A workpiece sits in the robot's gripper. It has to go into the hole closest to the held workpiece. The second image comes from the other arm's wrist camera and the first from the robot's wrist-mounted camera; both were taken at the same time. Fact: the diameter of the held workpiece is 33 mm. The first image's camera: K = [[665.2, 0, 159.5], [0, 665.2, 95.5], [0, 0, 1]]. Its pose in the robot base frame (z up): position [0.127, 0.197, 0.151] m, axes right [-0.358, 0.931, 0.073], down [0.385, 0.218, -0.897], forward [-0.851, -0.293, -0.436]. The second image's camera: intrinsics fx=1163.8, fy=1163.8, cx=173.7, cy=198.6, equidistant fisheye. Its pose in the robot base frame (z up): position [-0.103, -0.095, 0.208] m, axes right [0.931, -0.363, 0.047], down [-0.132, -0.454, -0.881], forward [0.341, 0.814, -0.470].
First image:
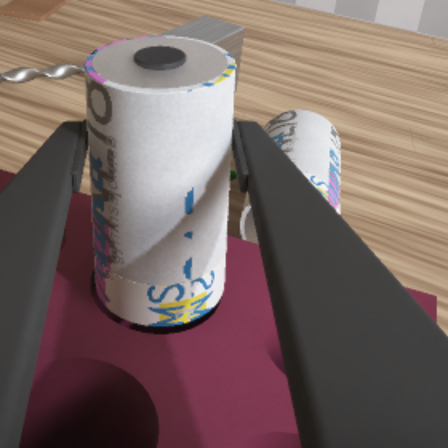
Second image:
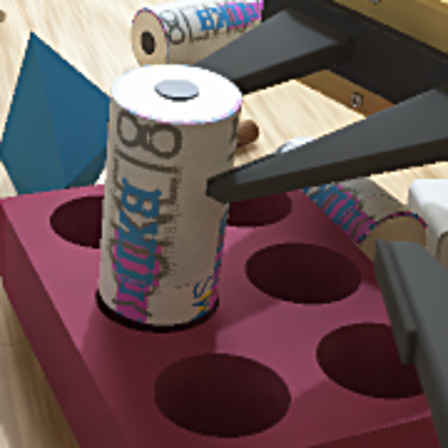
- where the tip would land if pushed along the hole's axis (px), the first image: (159,286)
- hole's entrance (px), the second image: (157,297)
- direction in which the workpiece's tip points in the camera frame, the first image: [0.00, 0.91, 0.42]
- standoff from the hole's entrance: 2.1 mm
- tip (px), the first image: (159,280)
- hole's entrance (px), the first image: (156,284)
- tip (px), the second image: (157,289)
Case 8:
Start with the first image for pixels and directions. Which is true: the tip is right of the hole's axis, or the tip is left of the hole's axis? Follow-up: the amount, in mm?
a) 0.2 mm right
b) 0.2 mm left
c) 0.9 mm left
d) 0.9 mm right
d
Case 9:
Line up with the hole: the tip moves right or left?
left
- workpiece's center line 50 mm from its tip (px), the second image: (173,130)
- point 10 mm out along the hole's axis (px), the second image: (158,267)
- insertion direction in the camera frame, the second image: [-0.05, 0.88, 0.47]
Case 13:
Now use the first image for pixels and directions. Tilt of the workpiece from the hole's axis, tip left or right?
right
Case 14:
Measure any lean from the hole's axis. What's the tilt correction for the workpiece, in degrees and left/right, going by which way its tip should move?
4° left
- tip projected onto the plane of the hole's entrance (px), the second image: (157,295)
